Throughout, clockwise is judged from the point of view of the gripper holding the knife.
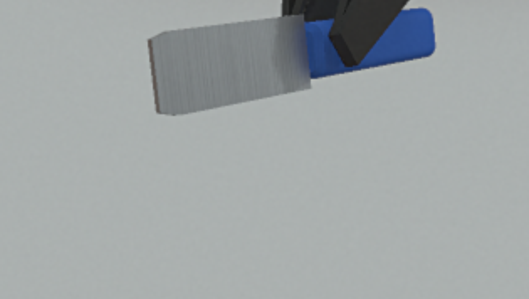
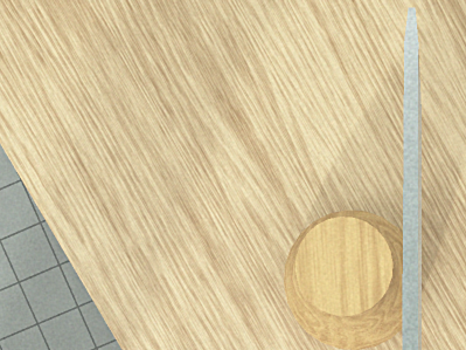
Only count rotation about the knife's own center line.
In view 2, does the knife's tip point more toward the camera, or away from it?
Away
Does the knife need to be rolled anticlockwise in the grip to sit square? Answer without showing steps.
No
